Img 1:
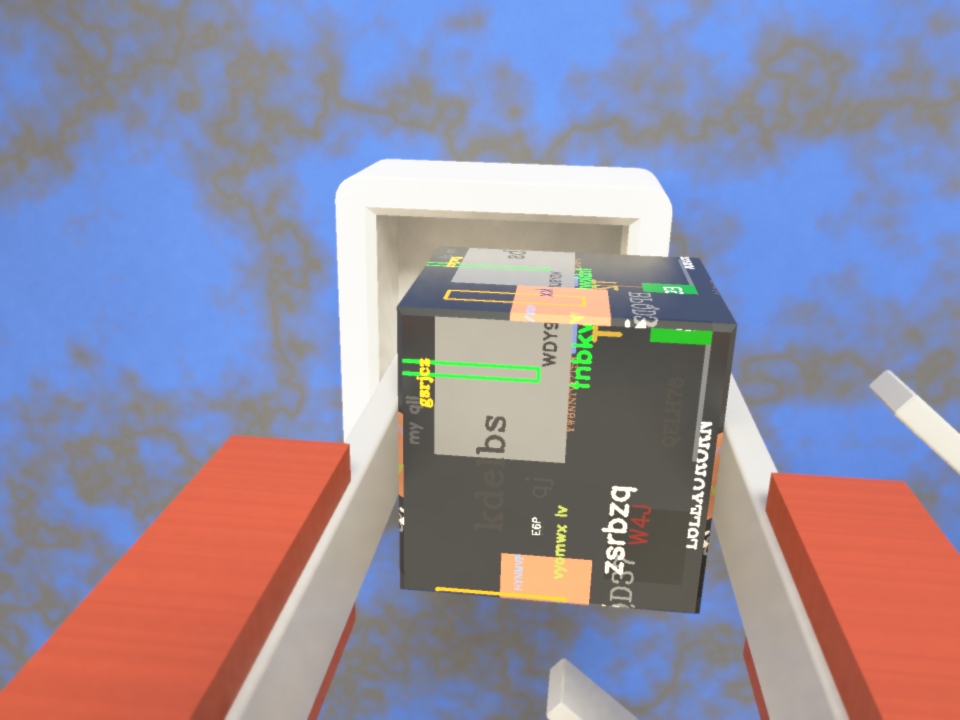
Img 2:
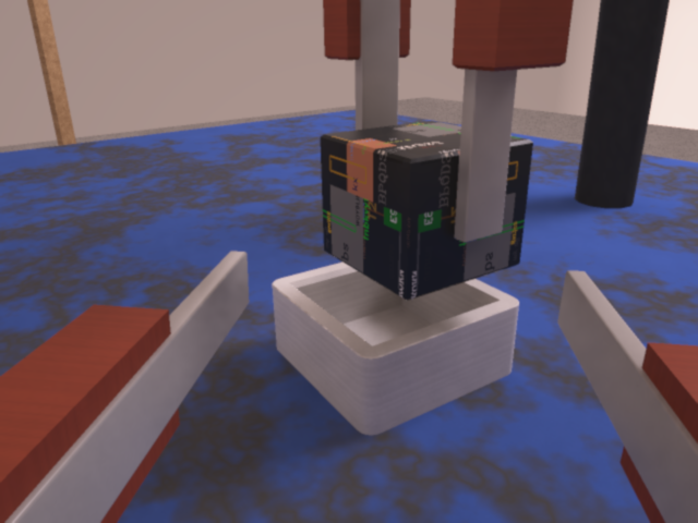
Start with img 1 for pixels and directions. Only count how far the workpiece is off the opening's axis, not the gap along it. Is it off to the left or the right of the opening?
right
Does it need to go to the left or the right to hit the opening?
left
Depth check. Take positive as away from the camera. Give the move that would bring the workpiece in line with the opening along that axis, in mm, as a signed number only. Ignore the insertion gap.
+3
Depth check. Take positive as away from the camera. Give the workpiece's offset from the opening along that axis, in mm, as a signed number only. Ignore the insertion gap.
-3
